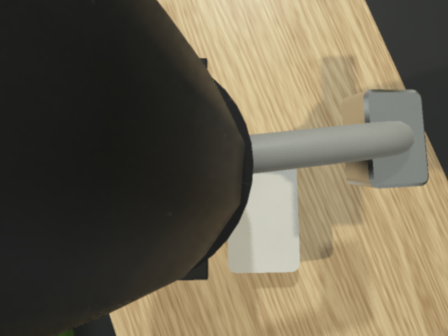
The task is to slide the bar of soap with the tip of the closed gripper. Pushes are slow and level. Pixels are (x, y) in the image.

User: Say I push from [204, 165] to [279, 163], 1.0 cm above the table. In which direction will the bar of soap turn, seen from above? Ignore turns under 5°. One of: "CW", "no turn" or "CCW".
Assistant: CW
